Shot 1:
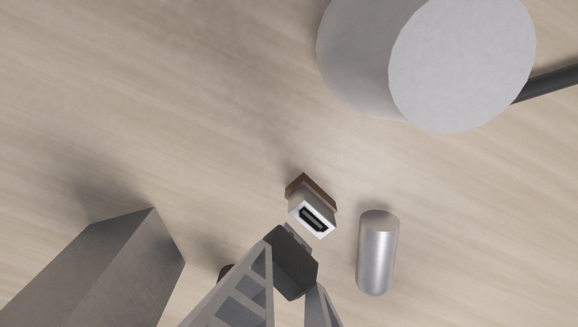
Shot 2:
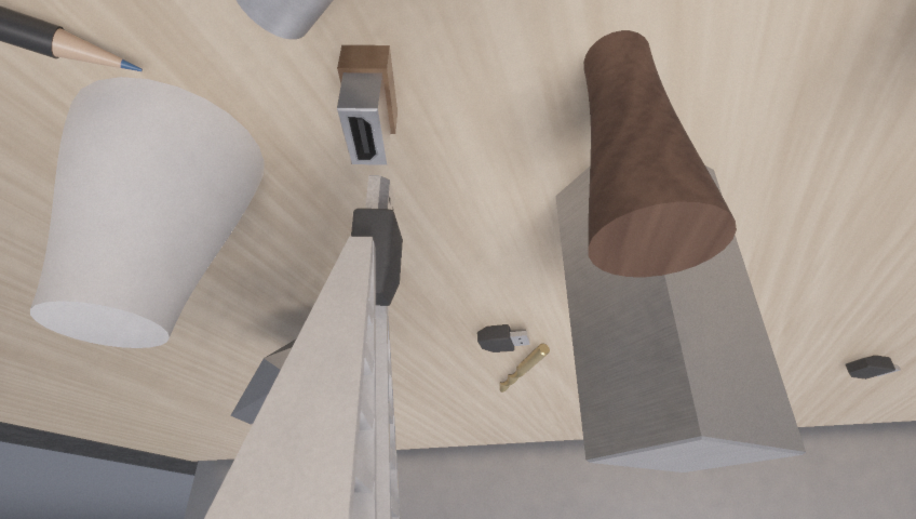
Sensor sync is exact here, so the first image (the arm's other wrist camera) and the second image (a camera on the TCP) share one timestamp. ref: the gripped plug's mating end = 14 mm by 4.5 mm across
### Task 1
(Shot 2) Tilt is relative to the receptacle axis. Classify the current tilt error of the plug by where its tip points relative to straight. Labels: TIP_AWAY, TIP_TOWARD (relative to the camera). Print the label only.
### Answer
TIP_TOWARD
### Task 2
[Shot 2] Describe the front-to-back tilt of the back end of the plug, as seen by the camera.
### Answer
Leaning away from the camera
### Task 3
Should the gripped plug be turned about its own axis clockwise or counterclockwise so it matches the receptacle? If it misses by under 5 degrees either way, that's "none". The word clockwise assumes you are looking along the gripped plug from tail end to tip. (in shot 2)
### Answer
none
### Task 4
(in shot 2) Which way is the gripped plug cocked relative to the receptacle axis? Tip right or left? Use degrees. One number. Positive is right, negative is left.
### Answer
-1
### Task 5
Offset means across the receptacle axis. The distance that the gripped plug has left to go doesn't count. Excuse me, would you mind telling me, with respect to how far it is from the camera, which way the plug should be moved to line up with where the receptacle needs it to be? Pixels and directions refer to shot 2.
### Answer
Nearer the camera
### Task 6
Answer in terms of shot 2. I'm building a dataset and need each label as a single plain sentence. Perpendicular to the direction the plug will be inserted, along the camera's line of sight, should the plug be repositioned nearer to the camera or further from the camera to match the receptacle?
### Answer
It should be repositioned nearer to the camera.
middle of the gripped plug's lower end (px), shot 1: [294, 238]
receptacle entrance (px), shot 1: [312, 220]
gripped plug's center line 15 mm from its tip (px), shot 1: [288, 259]
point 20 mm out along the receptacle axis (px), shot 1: [315, 254]
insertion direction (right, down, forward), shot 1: [0.02, -0.40, 0.91]
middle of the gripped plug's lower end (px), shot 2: [383, 188]
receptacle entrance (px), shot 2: [363, 139]
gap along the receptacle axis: 1.11 cm
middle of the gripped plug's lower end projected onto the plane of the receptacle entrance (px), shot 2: [386, 153]
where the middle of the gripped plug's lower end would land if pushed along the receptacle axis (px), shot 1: [295, 221]
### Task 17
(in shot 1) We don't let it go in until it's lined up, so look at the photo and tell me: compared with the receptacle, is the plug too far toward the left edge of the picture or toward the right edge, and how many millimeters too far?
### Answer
Toward the left edge, 6.9 mm
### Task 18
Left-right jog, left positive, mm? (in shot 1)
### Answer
-6.9 mm
